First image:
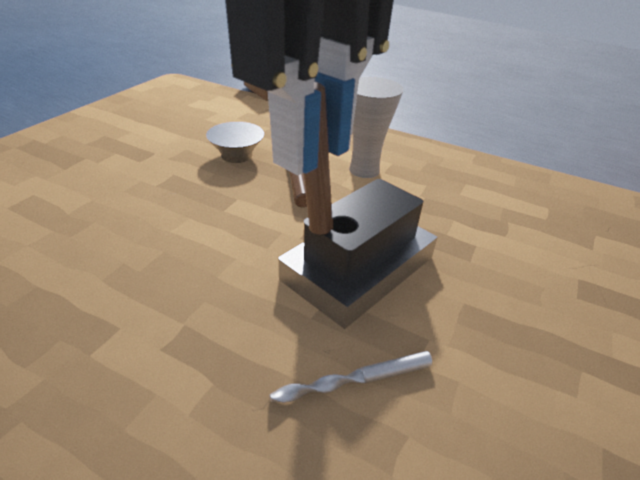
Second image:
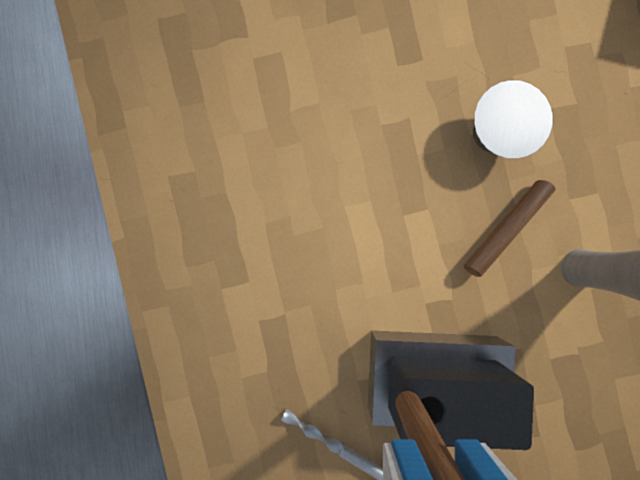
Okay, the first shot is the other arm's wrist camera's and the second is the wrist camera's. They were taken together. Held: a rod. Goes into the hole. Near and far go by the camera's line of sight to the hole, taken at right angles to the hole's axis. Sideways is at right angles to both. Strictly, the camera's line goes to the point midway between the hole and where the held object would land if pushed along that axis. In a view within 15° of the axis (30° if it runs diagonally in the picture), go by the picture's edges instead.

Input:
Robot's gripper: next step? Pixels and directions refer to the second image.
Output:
Tilt the rod's back end 6° away from the viewer, pivoting on its leading end. Shift the rod 6.8 mm to the right and 9.6 mm away from the viewer. Then guide it straight in.
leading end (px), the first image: (321, 228)
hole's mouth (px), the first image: (343, 224)
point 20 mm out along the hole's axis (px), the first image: (346, 189)
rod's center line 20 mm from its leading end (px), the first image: (318, 192)
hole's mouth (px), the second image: (430, 412)
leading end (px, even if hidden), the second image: (407, 402)
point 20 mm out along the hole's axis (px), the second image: (451, 445)
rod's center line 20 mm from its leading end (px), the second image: (420, 430)
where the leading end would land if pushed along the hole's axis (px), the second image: (407, 401)
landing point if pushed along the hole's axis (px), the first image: (321, 229)
